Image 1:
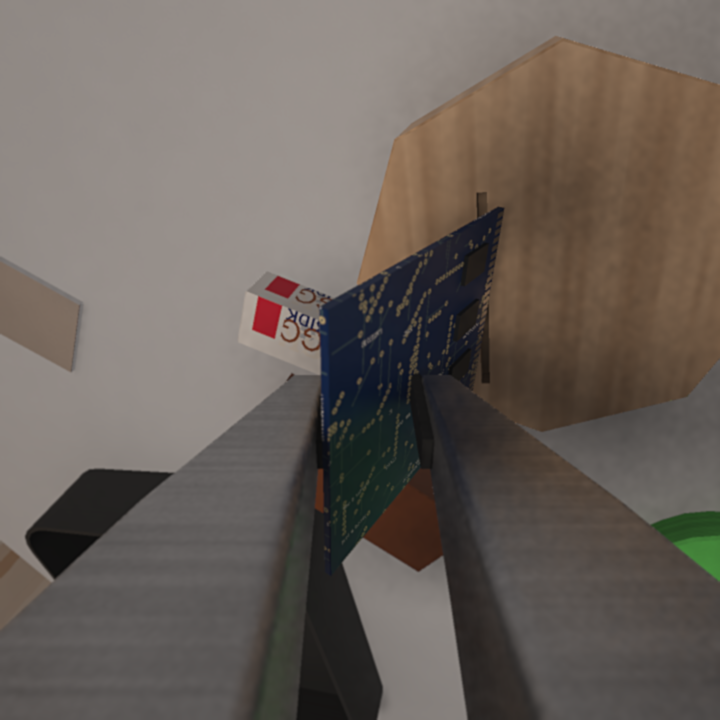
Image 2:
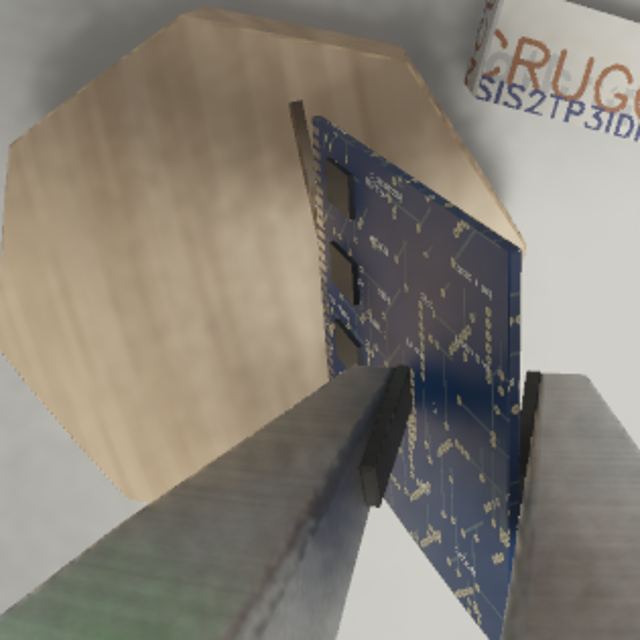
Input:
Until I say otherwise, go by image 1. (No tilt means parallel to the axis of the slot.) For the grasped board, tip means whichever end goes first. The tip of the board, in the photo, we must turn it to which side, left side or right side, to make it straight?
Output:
left
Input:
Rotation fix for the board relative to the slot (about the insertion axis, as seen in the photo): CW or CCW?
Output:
CCW
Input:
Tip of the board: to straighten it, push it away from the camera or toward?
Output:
Toward
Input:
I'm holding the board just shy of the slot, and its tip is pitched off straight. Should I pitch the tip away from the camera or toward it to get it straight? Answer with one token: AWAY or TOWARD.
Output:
TOWARD
